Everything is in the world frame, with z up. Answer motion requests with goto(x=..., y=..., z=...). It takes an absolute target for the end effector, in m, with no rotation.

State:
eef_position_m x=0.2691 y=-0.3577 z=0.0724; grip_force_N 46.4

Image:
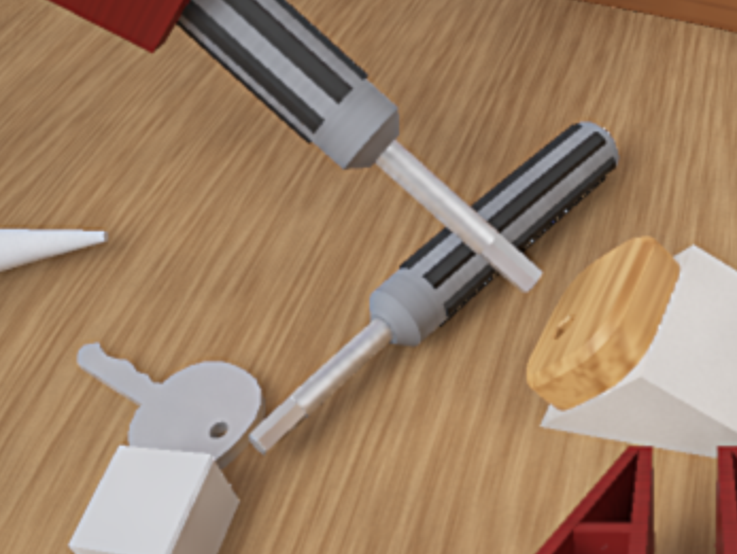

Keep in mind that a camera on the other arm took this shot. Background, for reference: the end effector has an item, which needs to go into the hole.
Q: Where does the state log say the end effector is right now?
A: x=0.2691 y=-0.3577 z=0.0724
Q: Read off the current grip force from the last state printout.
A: 46.4 N
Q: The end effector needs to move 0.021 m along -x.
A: goto(x=0.2481, y=-0.3577, z=0.0724)
